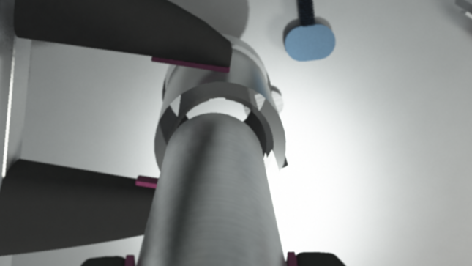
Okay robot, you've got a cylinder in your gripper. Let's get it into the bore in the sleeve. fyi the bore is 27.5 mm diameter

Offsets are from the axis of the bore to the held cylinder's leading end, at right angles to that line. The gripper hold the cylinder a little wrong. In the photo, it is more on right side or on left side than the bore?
Left side
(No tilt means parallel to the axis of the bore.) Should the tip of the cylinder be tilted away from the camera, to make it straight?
No
